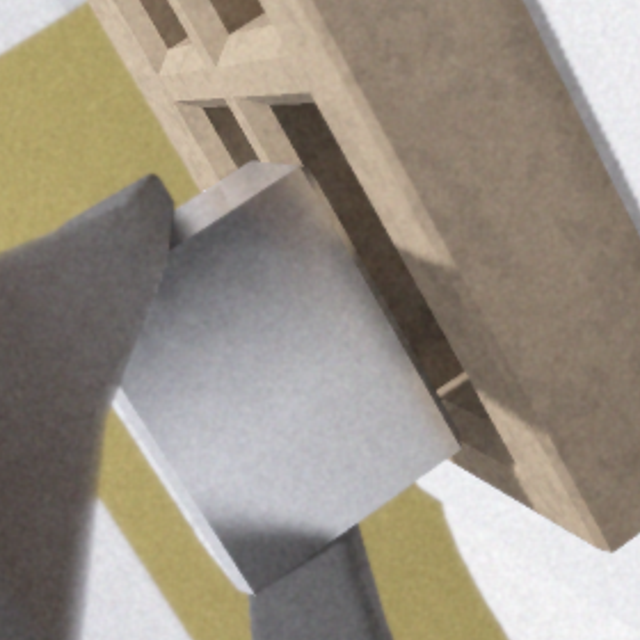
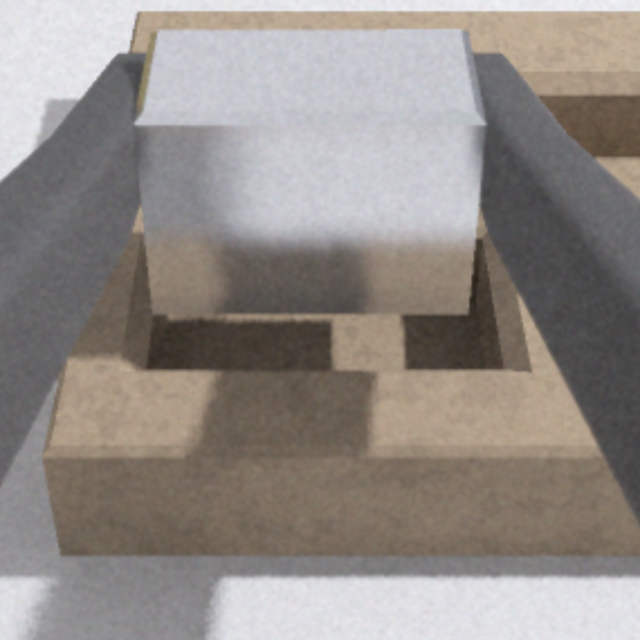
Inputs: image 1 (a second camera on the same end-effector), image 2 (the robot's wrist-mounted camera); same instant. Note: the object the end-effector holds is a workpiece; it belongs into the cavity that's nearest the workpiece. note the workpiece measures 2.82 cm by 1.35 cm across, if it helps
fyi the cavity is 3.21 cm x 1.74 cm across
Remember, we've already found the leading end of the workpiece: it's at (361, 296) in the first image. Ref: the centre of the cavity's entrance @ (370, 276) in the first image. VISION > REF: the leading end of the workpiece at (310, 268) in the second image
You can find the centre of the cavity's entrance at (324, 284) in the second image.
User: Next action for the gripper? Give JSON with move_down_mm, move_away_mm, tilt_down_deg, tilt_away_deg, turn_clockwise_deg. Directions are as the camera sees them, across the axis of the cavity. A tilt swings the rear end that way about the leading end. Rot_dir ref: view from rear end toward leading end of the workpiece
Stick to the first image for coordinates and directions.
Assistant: {"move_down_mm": -1.0, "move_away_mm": -1.2, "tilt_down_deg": 0, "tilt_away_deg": 0, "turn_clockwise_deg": 0}
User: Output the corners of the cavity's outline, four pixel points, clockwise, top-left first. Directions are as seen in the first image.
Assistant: (250, 116), (314, 115), (500, 449), (415, 405)
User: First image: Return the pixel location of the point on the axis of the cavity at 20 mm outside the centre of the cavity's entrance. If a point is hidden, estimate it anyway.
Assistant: (178, 405)
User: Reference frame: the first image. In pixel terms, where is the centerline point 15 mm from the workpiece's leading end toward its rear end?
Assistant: (219, 391)
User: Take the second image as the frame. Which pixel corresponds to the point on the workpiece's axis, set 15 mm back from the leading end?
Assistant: (309, 143)
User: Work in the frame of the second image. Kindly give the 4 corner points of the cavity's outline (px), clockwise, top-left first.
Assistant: (163, 223), (483, 223), (506, 354), (144, 354)
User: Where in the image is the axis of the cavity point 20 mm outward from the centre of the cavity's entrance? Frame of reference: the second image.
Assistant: (325, 116)
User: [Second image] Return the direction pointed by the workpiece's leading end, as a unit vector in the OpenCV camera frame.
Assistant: [0.00, 0.83, 0.56]
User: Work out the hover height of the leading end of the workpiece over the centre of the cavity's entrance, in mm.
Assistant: 1 mm
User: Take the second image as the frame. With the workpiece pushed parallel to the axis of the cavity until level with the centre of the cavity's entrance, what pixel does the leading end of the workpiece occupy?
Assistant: (310, 278)
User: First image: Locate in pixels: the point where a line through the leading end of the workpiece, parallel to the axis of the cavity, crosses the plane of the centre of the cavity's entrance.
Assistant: (373, 287)
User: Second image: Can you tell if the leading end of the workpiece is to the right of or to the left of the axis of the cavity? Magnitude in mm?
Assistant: Left, 1 mm
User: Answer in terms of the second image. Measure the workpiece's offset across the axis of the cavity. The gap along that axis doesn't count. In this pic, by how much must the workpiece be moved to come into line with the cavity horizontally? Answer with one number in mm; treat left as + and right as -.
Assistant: -1 mm
